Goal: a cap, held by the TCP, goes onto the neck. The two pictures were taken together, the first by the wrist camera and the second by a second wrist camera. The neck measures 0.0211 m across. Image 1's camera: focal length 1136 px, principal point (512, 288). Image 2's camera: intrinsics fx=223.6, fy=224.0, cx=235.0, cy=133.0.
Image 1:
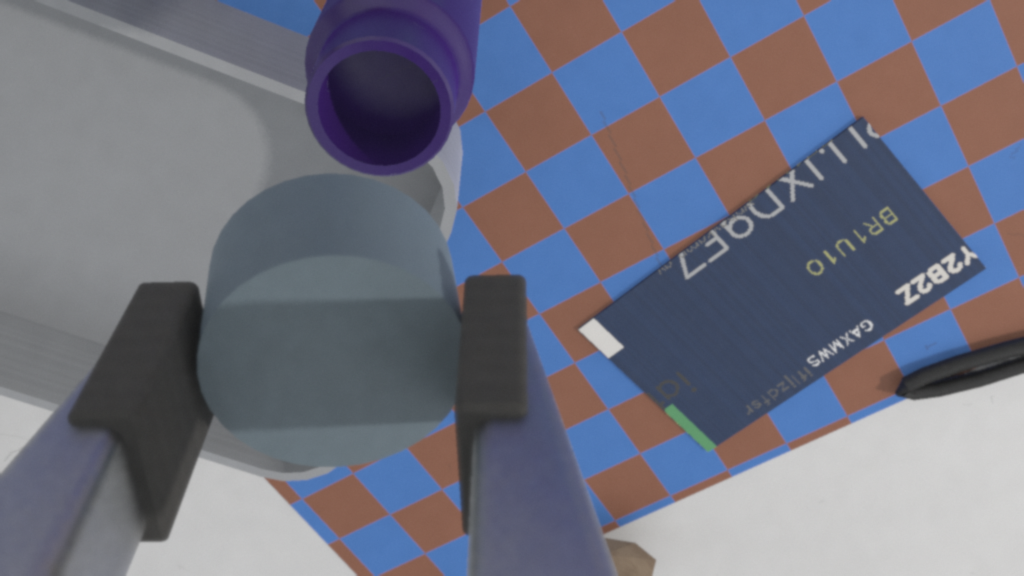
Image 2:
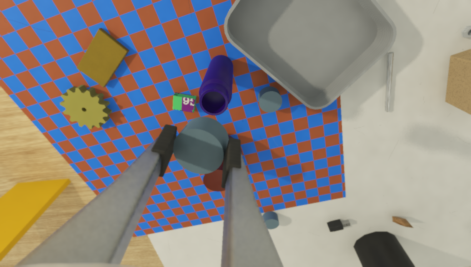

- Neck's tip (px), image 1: (379, 109)
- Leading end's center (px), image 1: (332, 277)
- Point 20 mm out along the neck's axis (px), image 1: (362, 170)
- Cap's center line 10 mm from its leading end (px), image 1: (334, 334)
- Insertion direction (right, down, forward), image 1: [0.00, -0.52, 0.86]
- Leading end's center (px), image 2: (205, 138)
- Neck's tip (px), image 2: (213, 102)
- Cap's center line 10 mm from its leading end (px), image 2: (201, 147)
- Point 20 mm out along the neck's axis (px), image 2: (210, 115)
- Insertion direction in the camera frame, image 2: [0.01, -0.53, 0.85]
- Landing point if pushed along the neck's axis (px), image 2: (213, 103)
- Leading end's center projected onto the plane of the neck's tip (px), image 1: (379, 108)

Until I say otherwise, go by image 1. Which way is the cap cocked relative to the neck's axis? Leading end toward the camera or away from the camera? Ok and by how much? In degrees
1° toward

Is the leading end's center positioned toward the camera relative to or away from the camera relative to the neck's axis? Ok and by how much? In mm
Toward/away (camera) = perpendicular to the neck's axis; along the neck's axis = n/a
0 mm

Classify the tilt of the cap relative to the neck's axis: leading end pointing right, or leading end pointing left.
Left

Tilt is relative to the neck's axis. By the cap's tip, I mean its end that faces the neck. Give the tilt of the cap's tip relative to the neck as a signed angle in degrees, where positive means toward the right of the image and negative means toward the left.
-9°
